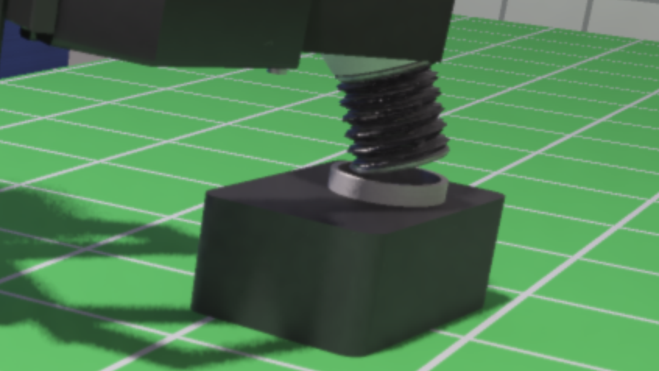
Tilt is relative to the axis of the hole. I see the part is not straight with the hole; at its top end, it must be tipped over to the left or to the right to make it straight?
It must be tipped to the right.

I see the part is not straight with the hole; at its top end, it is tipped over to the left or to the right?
It is tipped to the left.

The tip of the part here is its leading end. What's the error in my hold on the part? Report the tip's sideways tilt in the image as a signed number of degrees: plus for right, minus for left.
18°

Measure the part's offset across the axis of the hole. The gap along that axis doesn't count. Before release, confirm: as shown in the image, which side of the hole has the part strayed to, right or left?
Right

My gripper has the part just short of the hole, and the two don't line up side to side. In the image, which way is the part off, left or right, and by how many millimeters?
Right, 2.3 mm
